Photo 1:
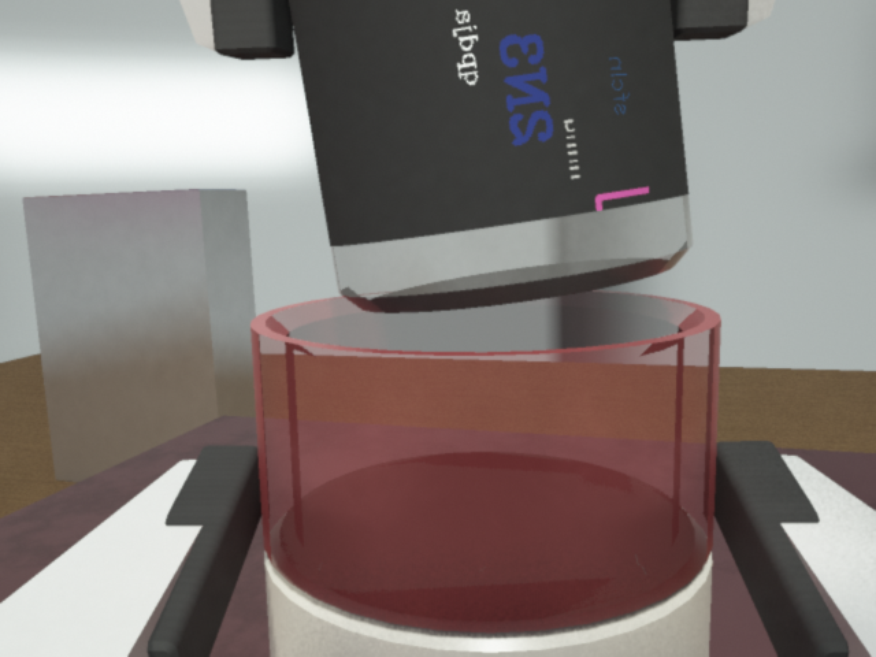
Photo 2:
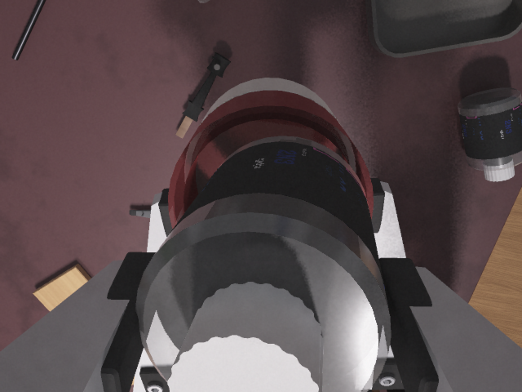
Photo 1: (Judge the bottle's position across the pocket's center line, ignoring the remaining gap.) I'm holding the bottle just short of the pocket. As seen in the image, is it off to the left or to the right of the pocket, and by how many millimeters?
To the right, 3.7 mm
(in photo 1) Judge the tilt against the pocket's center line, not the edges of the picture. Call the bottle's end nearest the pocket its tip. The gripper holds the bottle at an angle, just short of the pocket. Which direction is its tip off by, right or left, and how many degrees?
Right, 7 degrees
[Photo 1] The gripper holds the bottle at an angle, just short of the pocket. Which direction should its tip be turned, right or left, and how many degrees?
Left, 7 degrees
